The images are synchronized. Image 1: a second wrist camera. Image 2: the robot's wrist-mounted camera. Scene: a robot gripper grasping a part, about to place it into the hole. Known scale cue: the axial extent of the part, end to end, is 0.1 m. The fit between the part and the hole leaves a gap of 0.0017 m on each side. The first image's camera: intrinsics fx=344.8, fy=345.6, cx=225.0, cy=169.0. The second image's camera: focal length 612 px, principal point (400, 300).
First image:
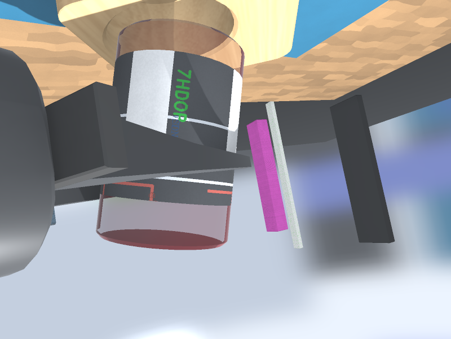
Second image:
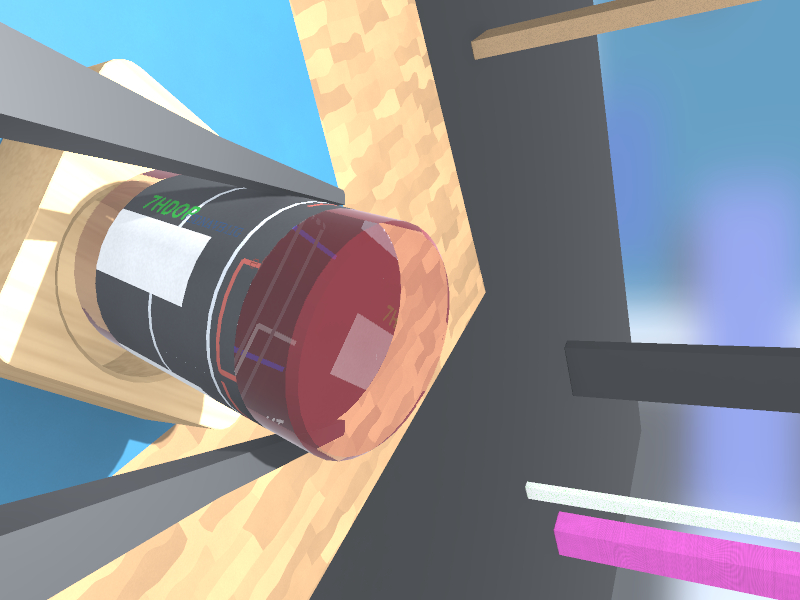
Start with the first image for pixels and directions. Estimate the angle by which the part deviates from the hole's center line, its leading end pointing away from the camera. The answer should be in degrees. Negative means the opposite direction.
-4
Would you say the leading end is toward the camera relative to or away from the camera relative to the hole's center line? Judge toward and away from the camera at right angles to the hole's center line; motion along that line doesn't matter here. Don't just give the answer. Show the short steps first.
The first image: leading end at (183, 47), hole at (172, 37)
The second image: leading end at (165, 261), hole at (153, 282)
Let g be the gap along the axis, d the offset away from the first image's camera, and s the offset to the right in the first image
s ≈ 4.6 mm
In the first image it looks 5.7 mm out along the axis: 0.89 g + 0.46 d - 0.01 s = 5.7
In the second image it looks -7.1 mm across the axis (down is positive): 0.58 d - 0.81 s = -7.1
Solving: g = 9.5 mm, d = -5.8 mm
Answer: Toward
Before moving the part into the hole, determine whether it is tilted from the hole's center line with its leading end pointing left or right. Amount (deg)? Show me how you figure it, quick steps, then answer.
Leading end at (183, 47)
50 mm back along its center line: (173, 141)
If it were straight, that would be at (199, 139)
The difference has a component of 25.9 px left
At about 1.94 px/mm, that's 25.9 / 1.94 = 13.4 mm
Its rear end leans asin(13.4 / 50) = 16° that way, so its leading end points right
Answer: Right, 16°
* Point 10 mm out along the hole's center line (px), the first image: (175, 54)
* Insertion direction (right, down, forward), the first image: [-0.18, -0.98, 0.10]
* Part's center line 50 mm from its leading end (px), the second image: (259, 297)
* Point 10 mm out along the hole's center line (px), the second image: (172, 281)
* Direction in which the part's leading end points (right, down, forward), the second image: [-0.79, -0.26, 0.56]
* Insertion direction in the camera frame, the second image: [-0.87, 0.00, 0.49]
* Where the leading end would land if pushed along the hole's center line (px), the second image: (147, 262)
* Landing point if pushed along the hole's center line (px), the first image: (180, 30)
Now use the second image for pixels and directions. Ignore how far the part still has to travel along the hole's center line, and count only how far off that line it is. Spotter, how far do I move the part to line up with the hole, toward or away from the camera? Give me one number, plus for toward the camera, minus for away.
-1.8 mm
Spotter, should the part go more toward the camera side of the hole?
No
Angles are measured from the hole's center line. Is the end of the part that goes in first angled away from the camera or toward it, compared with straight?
away
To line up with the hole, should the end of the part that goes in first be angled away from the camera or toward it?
toward
